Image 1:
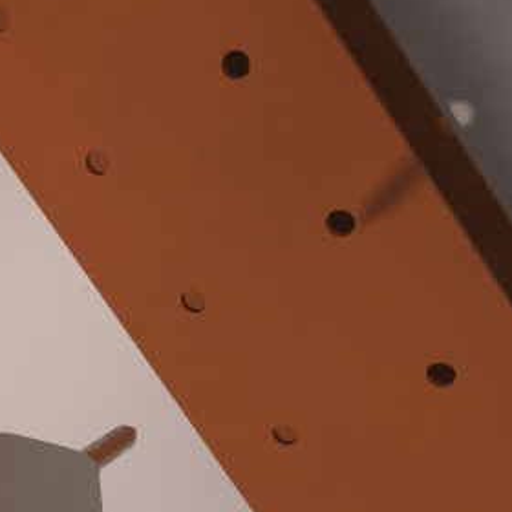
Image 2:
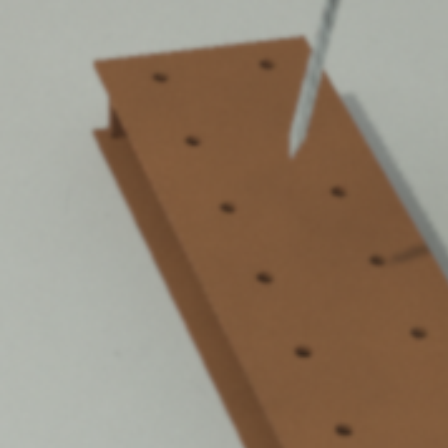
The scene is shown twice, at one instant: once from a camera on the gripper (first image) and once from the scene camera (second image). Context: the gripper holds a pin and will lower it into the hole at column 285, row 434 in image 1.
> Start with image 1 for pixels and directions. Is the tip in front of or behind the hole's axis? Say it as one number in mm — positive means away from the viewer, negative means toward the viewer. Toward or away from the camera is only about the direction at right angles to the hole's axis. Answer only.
-13.9

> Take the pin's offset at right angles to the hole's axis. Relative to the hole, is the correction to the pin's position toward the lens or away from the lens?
Away from the lens

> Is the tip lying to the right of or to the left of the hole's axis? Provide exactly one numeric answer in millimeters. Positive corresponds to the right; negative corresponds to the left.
-18.9

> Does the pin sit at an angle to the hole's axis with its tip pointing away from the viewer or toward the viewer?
Away
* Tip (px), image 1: (134, 429)
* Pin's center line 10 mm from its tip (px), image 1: (112, 445)
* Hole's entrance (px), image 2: (303, 351)
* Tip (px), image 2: (292, 157)
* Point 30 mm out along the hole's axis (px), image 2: (311, 244)
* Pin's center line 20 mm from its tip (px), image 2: (314, 71)
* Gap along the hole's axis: 36.4 mm
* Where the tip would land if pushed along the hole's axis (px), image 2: (283, 286)
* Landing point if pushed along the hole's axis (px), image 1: (222, 315)

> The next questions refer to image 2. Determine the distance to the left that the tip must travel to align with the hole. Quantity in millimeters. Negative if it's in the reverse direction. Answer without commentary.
-5.4

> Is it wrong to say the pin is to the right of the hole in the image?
Yes
